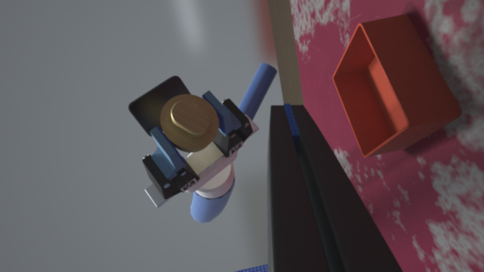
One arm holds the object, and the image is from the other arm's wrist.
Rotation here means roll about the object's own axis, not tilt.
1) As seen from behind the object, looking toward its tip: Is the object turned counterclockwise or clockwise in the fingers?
clockwise
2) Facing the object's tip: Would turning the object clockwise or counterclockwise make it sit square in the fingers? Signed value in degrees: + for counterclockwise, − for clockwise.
-20
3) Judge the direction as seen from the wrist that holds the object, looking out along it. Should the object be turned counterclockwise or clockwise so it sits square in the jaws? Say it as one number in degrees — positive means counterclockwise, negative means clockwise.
+20
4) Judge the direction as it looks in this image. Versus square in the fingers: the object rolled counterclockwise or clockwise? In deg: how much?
counterclockwise, 20 degrees
